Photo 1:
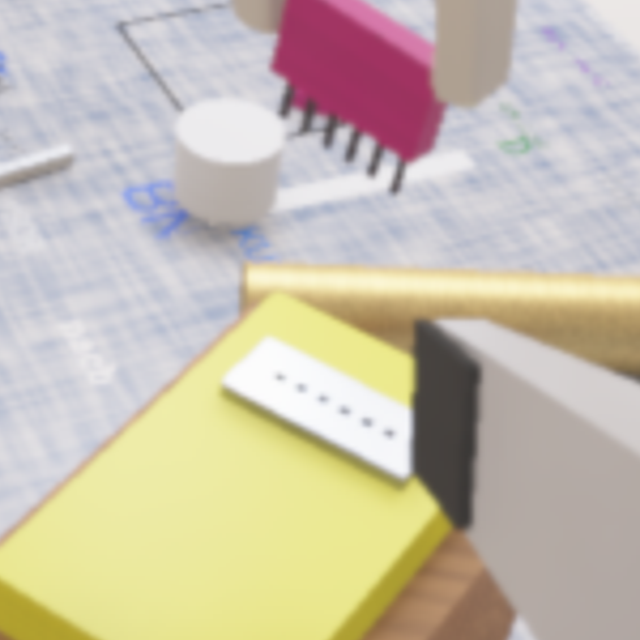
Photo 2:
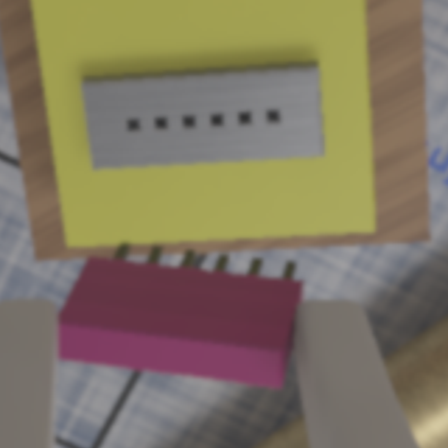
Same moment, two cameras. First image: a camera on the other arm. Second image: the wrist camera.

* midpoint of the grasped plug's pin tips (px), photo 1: (337, 153)
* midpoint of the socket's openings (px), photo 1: (334, 404)
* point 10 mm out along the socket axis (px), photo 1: (343, 350)
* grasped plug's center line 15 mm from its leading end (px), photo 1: (365, 54)
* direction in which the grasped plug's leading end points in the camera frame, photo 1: [-0.10, 0.74, 0.67]
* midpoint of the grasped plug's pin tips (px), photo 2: (207, 255)
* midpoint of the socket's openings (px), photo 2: (202, 121)
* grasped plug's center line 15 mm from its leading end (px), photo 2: (177, 328)
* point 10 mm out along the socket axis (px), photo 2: (195, 153)
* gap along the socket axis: 41 mm
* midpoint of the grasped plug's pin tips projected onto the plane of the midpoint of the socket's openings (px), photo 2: (234, 105)
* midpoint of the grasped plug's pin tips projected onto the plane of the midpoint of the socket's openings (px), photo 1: (300, 398)

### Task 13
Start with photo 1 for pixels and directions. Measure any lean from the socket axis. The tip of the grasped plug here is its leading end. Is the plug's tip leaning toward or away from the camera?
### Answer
It's leaning away from the camera.

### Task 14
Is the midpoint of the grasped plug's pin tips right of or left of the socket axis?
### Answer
left

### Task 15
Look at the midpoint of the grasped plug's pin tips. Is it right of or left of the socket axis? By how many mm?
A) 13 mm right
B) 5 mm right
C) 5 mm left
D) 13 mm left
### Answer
C

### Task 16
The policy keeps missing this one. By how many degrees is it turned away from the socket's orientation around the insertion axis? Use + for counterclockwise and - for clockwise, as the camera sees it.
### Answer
-7°

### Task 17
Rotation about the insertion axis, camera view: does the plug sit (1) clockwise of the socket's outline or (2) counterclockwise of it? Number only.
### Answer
1

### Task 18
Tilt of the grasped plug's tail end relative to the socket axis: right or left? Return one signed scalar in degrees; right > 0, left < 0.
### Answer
6
